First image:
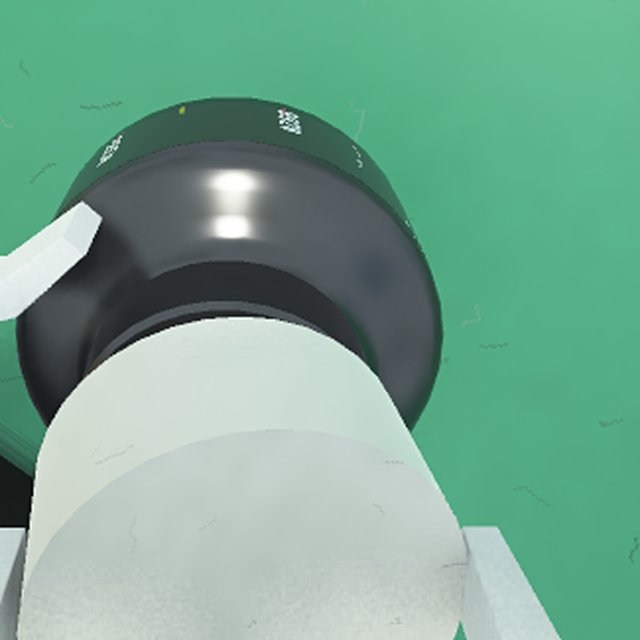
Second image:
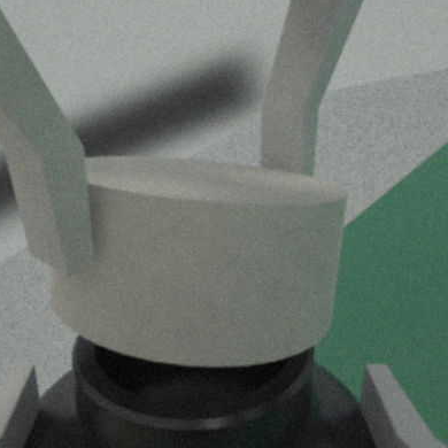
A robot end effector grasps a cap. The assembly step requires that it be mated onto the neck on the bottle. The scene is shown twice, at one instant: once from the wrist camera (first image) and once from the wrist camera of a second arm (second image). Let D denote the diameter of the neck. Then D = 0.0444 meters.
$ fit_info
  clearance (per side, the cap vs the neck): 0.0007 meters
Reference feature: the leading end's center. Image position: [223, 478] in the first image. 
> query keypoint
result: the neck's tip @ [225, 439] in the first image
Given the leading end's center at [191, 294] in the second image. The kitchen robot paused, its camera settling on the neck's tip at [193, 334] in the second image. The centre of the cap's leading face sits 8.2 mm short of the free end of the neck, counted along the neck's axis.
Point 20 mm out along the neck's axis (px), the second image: [190, 234]
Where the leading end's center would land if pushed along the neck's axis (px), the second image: [192, 333]

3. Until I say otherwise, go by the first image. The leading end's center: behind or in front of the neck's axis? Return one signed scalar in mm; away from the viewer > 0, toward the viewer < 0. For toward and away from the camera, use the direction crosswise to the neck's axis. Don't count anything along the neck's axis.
0

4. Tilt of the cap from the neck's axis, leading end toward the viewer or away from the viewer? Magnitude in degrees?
1° away

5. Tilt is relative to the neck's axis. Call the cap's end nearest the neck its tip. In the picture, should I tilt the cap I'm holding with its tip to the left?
No

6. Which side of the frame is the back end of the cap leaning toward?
Right

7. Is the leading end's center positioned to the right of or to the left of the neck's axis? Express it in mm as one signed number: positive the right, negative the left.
0
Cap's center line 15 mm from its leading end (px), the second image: [198, 214]
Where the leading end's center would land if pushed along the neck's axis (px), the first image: [225, 438]
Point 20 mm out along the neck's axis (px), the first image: [221, 549]
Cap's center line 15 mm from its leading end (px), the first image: [241, 566]
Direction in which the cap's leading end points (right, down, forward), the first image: [-0.15, -0.33, 0.93]

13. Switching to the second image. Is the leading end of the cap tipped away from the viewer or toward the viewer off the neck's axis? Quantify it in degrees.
7° toward

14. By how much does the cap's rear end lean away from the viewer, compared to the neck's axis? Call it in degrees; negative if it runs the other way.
7
